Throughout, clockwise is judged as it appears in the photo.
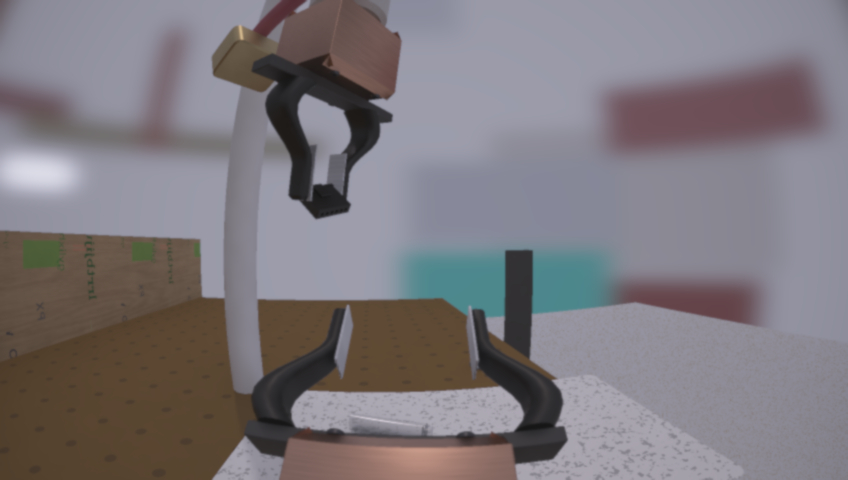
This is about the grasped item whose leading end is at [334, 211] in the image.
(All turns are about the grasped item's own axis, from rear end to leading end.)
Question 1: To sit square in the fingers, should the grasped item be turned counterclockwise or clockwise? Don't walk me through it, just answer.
clockwise
